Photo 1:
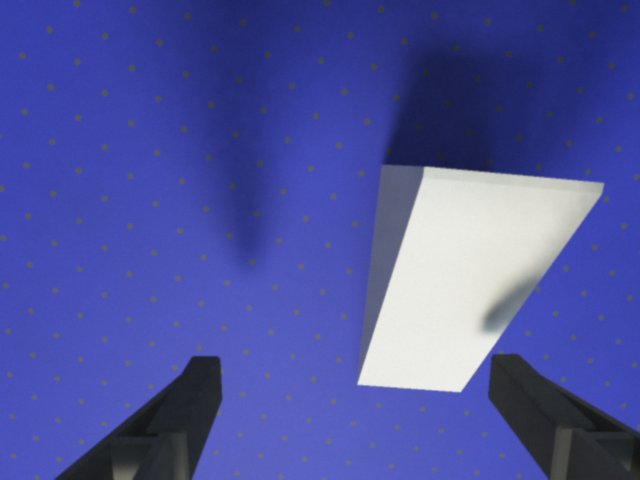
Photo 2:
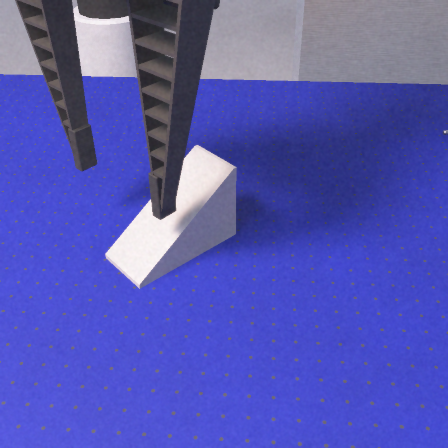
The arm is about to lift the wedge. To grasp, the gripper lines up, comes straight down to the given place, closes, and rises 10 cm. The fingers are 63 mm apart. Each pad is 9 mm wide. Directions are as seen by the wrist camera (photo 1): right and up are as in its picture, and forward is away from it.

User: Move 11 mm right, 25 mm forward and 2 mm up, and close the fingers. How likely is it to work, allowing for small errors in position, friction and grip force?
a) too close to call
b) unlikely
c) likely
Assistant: c

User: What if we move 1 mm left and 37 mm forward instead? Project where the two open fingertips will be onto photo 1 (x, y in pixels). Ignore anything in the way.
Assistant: (246, 339) and (439, 338)

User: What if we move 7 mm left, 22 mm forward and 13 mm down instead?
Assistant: (217, 396) and (433, 394)

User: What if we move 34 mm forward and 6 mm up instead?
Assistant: (247, 323) and (444, 321)

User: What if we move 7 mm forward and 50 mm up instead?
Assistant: (229, 170) and (476, 170)
